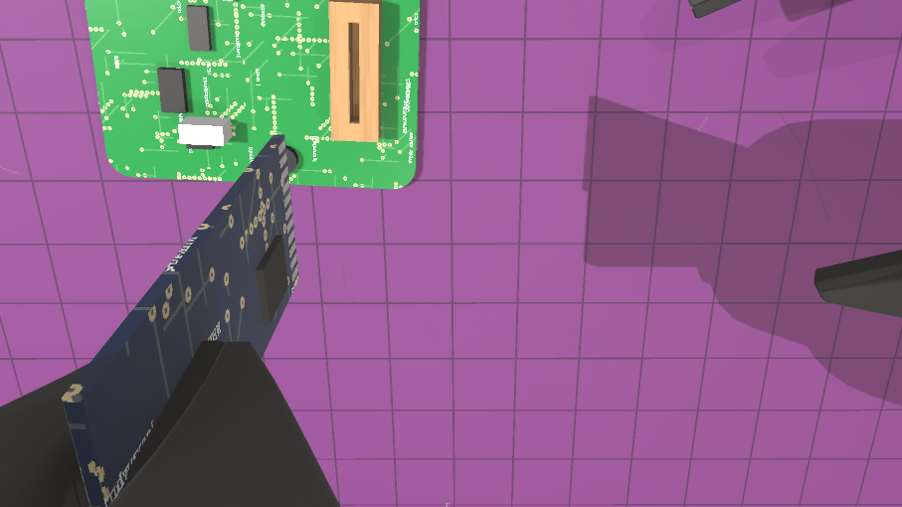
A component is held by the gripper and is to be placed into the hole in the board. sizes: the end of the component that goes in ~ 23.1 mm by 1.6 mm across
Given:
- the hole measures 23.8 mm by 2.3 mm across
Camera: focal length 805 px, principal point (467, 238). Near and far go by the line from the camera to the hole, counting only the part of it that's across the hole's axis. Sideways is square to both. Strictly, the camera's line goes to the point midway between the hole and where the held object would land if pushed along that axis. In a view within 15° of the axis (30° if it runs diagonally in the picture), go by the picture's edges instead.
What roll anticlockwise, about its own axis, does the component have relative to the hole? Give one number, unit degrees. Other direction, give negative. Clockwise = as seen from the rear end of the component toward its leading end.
3
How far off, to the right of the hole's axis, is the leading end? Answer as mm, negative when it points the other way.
1.1
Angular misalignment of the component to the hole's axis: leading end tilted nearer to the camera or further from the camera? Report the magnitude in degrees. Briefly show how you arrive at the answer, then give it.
If it were straight, the component would be seen about 25° from end-on
It's seen about 27° from end-on
Its rear end leans 27 - 25 = 2° further from the camera, so its leading end points nearer to the camera
Answer: nearer, 2°
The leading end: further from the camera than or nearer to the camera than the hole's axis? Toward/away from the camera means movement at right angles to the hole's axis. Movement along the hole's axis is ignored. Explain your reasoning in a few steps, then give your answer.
Leading end at (287, 209), hole at (354, 74)
Gap along the axis ≈ 79.0 mm
Pushed straight in, it lands at (354, 83)
Its miss has a component of 7.2 px further from the camera
Scale that way ≈ 4.08 px/mm
Offset = 7.2 / 4.08 = 1.8 mm
Answer: further
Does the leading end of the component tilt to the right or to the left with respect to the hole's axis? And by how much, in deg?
right, 1°
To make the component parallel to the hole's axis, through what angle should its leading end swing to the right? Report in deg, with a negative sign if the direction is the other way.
-1
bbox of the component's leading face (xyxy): [273, 134, 299, 277]
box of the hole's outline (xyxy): [348, 22, 359, 123]
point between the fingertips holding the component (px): (194, 359)
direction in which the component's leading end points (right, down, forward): [0.03, -0.43, 0.90]
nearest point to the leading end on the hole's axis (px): (285, 195)
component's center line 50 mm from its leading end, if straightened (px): (176, 415)
